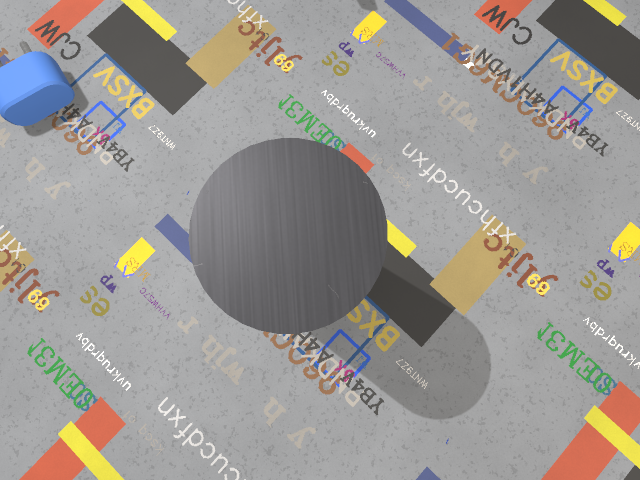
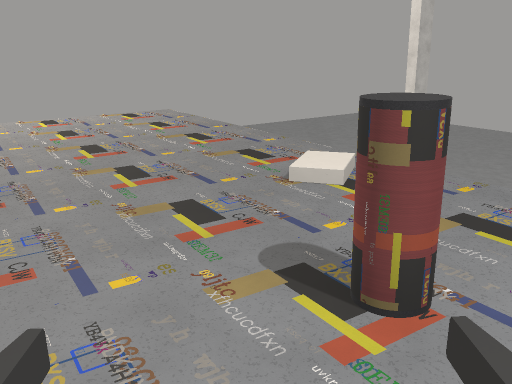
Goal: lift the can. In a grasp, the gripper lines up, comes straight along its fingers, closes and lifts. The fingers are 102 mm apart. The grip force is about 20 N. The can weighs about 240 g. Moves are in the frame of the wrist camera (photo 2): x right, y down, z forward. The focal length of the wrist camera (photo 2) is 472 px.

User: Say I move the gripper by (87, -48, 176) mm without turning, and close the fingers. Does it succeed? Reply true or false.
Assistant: true
